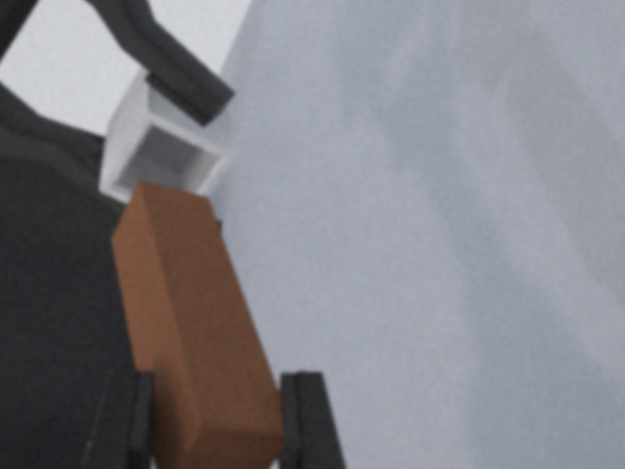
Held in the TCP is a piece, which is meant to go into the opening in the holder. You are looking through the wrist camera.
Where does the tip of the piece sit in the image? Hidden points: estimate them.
[159, 216]
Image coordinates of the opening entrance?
[168, 173]
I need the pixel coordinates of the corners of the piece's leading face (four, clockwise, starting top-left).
[140, 180], [204, 196], [177, 250], [114, 236]
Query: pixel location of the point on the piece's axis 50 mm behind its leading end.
[200, 364]
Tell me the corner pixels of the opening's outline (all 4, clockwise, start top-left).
[152, 126], [220, 159], [182, 217], [115, 186]
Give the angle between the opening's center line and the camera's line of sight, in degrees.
28 deg
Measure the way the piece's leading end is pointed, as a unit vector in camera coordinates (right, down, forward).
[-0.26, -0.53, 0.81]
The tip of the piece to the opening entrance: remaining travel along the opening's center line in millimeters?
14.8 mm
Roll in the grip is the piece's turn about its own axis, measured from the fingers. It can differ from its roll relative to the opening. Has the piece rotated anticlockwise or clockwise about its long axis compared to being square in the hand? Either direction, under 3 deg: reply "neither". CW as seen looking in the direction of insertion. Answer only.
Clockwise
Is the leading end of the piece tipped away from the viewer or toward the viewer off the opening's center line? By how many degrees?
Toward, 5 deg
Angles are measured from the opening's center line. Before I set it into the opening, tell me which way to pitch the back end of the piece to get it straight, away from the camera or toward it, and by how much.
Toward the camera by 5°
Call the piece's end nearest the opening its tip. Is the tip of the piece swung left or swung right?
It's swung left.
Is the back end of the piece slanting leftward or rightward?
It slants rightward.
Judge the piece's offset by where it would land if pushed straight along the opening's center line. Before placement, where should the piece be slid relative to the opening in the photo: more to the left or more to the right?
It should be slid more to the right.
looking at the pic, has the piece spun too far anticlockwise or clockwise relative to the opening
anticlockwise
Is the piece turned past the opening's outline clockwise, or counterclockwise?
counterclockwise
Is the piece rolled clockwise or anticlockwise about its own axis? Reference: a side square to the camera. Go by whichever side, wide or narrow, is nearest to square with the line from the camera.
Clockwise
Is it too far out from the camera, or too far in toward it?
Too far out from the camera, 3.8 mm.
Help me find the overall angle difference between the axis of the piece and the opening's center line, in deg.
10 deg
